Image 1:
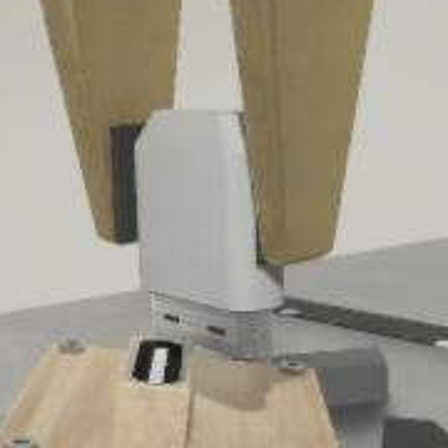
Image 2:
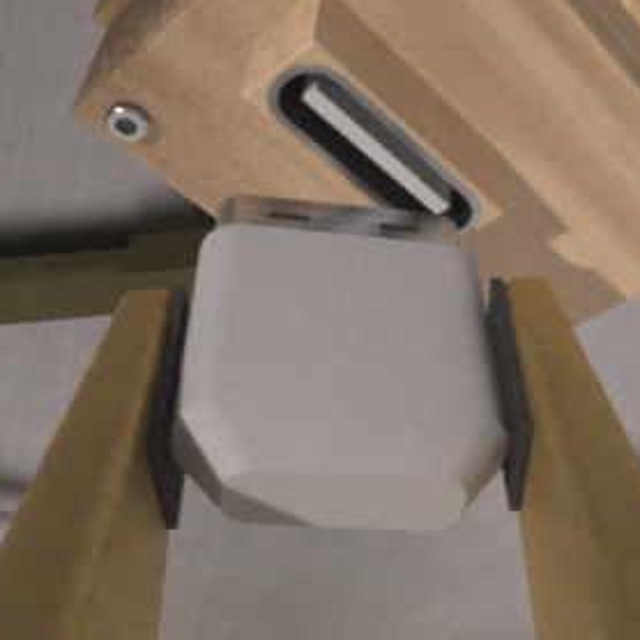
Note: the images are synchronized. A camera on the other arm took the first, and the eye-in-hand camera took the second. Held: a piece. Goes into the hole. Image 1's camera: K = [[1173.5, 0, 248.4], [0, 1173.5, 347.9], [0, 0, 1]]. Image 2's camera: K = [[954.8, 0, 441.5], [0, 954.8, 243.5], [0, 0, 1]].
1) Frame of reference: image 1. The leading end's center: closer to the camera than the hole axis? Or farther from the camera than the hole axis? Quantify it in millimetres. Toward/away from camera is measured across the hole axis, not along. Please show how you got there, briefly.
Image 1: leading end at (210, 341), hole at (158, 360)
Image 2: leading end at (340, 226), hole at (380, 160)
Let g be the gap along the axis, d the offset away from image 1's camera, and s the offset to the right in image 1
s ≈ 8.7 mm
In image 1 it looks 4.1 mm out along the axis: 0.97 g + 0.25 d - 0.01 s = 4.1
In image 2 it looks -4.2 mm across the axis (right is positive): 0.72 d - 0.69 s = -4.2
Solving: g = 3.7 mm, d = 2.5 mm
=> 2.5 mm farther
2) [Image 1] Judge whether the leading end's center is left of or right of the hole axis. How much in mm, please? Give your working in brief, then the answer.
Leading end at (210, 341), hole at (158, 360)
Gap along the axis ≈ 3.6 mm
Pushed straight in, it lands at (208, 361)
Its miss has a component of 49.8 px right
Scale that way ≈ 5.71 px/mm
Offset = 49.8 / 5.71 = 8.7 mm
=> 8.7 mm right
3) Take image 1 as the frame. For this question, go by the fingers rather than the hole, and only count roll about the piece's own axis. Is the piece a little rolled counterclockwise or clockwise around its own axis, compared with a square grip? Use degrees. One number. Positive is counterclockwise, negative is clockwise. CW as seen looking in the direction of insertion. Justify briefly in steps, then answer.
Across its leading end, its midline runs from (194, 345) to (227, 338)
Square in the fingers, that would run from (196, 345) to (224, 337)
So it's rolled about 9° clockwise
=> -9
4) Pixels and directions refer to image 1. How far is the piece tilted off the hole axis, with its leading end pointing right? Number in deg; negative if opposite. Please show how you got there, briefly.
Leading end at (210, 341)
30 mm back along its center line: (205, 170)
If it were straight, that would be at (228, 170)
The difference has a component of 22.4 px left
At about 5.89 px/mm, that's 22.4 / 5.89 = 3.8 mm
Its rear end leans asin(3.8 / 30) = 7° that way, so its leading end points right
=> 7
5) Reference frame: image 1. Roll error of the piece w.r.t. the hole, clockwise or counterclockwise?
counterclockwise
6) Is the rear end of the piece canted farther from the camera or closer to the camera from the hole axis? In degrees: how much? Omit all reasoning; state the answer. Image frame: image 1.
1° closer
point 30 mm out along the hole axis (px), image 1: (174, 188)
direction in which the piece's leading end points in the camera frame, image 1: [0.02, 0.97, 0.25]
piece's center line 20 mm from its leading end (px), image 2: (342, 344)
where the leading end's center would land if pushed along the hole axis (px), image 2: (342, 206)
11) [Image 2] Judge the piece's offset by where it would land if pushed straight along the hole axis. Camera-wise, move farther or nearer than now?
Nearer
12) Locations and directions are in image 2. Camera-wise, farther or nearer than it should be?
Farther
